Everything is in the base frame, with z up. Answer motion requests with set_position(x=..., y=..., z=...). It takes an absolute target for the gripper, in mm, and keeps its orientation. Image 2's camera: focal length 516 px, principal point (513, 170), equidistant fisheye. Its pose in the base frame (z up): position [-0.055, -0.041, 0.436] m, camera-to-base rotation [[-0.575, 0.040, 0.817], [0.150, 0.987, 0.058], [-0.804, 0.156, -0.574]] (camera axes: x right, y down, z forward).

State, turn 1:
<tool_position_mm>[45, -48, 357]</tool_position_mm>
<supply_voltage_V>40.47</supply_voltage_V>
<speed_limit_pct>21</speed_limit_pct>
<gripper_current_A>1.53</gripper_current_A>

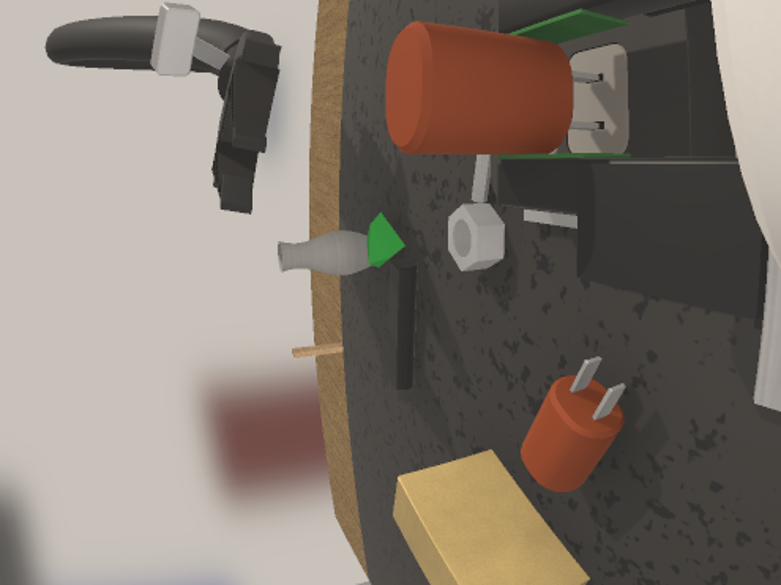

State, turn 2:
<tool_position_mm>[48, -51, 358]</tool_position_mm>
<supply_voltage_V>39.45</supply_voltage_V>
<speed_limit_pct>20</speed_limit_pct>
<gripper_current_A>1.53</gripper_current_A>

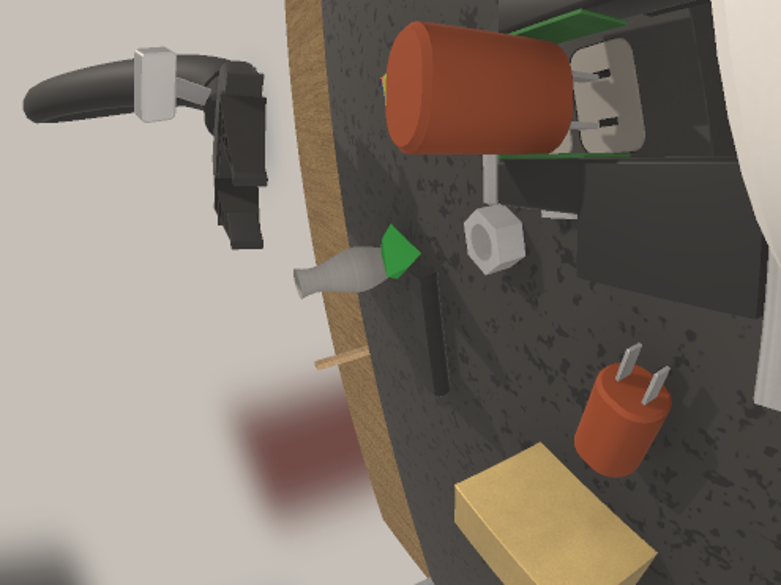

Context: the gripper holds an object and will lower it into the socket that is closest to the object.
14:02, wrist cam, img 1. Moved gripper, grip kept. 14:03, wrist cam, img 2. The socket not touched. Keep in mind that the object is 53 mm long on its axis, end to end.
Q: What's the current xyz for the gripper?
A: [48, -51, 358]

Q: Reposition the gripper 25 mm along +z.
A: set_position(x=48, y=-51, z=383)

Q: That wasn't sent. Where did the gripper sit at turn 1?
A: [45, -48, 357]
